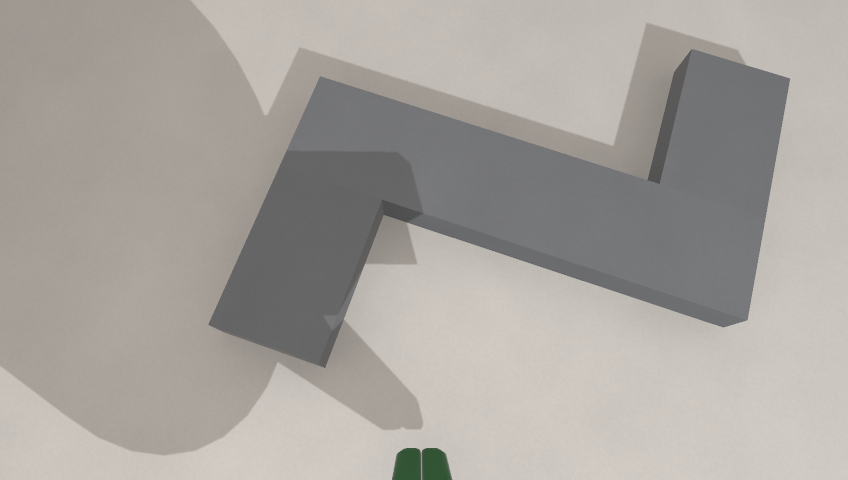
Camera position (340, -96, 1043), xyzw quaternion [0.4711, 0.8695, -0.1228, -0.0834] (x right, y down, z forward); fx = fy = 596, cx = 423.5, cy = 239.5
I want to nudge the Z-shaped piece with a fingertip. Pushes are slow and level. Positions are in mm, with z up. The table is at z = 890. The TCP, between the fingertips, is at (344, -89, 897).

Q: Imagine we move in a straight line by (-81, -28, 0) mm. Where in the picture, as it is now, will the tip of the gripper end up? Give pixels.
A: (495, 130)

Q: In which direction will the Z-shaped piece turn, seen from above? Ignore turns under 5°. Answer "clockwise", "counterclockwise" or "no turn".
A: clockwise
